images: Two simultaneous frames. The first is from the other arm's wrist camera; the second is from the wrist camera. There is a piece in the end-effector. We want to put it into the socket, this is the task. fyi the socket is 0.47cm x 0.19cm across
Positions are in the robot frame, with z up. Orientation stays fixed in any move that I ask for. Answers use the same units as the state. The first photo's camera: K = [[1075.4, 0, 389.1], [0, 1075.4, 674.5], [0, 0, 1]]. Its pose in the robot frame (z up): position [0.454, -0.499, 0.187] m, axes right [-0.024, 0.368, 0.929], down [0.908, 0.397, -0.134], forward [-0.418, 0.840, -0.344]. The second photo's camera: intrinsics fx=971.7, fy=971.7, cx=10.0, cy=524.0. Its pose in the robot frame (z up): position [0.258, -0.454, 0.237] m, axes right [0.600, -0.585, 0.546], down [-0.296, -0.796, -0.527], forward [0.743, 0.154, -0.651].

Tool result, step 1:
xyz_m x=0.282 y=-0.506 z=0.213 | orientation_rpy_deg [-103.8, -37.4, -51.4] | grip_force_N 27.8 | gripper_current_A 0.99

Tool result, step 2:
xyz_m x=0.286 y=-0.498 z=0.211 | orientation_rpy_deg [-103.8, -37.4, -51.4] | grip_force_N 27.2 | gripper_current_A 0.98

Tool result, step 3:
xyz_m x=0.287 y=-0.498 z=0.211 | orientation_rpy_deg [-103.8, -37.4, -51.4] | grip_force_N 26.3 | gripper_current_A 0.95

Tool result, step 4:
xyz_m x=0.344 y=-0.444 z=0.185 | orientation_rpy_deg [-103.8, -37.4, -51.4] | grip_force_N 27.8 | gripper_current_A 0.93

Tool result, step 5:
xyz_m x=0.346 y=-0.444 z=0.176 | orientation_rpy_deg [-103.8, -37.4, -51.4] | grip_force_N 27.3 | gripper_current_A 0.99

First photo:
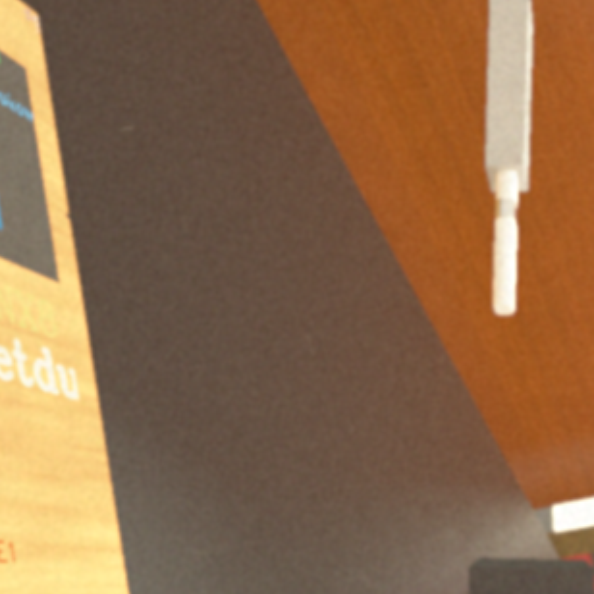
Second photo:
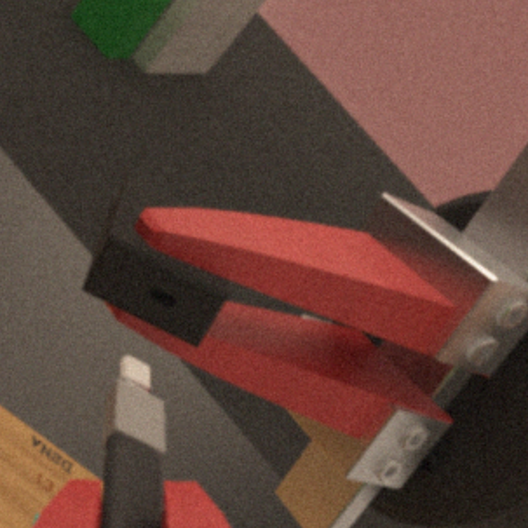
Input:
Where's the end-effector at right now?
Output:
x=0.346 y=-0.444 z=0.176

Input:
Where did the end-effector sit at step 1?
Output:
x=0.282 y=-0.506 z=0.213

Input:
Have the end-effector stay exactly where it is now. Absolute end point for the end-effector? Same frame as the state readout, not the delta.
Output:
x=0.346 y=-0.444 z=0.176
